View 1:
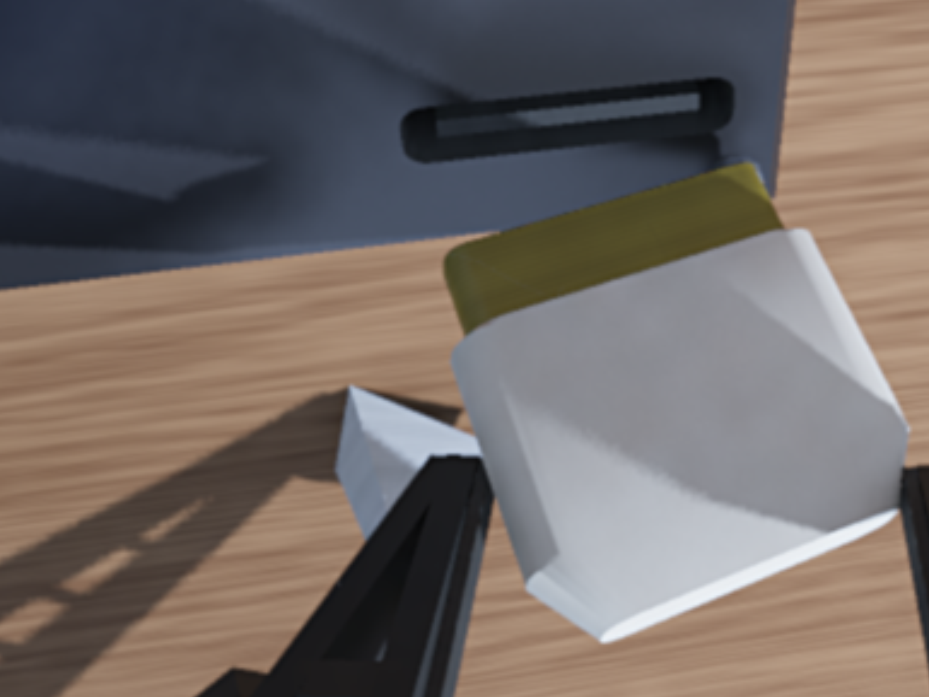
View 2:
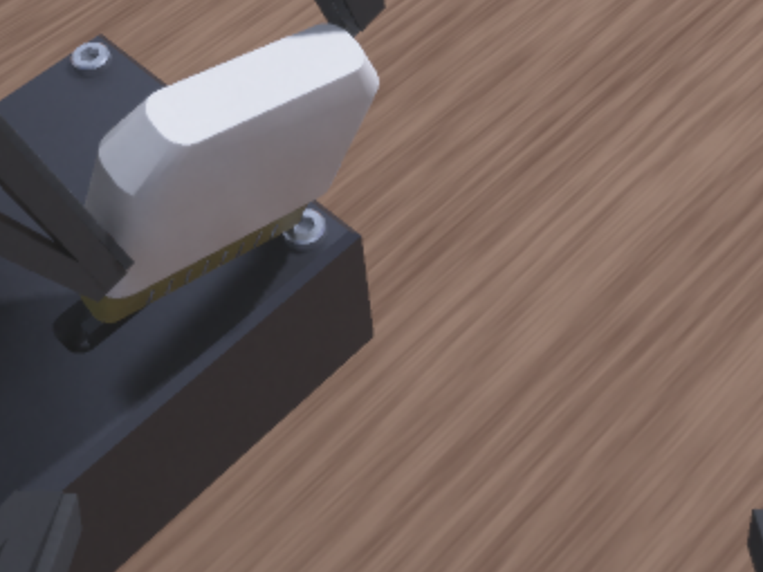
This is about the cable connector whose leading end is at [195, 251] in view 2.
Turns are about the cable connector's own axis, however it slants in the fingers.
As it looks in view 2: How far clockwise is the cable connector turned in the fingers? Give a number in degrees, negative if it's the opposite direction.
12
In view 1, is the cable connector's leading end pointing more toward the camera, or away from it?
away
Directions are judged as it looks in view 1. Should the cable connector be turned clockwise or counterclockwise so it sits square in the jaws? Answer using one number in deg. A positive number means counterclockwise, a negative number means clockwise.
12
